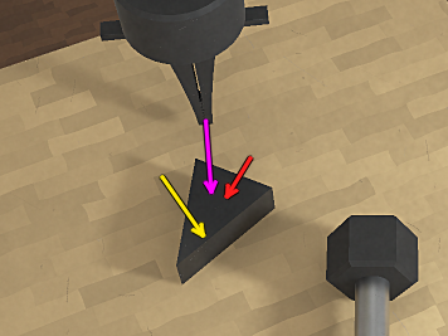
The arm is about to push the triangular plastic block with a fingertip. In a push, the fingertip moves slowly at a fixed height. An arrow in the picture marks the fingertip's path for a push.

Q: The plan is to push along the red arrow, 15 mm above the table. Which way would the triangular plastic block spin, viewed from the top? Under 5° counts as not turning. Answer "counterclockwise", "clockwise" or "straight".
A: straight
